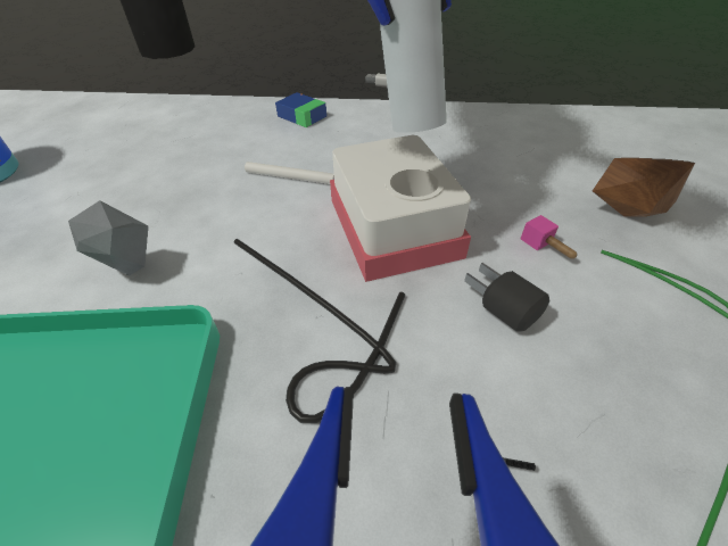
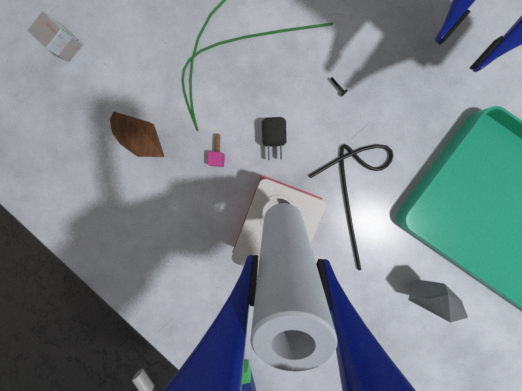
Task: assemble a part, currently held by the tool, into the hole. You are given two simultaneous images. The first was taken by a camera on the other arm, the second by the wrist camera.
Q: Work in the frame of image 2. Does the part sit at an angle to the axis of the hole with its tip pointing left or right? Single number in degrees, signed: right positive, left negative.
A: 2
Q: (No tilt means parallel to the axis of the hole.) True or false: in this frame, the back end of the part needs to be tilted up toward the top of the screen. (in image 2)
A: True
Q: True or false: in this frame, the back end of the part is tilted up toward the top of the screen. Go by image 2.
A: False
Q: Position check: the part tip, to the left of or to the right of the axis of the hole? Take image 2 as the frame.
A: Right
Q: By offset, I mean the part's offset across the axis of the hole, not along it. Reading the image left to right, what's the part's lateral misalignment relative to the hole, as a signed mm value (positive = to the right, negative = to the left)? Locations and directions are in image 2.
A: +2 mm
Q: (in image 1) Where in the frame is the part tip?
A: (419, 125)
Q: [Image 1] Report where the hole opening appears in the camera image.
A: (414, 182)
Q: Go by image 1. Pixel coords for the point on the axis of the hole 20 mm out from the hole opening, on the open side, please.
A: (417, 151)
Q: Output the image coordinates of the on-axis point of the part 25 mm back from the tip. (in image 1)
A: (414, 72)
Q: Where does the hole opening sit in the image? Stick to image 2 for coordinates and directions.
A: (278, 214)
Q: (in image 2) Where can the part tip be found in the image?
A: (283, 221)
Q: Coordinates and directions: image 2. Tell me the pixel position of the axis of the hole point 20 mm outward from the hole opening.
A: (279, 218)
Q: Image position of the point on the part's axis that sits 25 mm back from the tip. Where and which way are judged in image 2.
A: (284, 241)
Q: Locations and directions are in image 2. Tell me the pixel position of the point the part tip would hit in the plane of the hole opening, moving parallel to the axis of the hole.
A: (280, 212)
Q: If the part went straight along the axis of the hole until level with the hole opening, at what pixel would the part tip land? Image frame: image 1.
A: (413, 184)
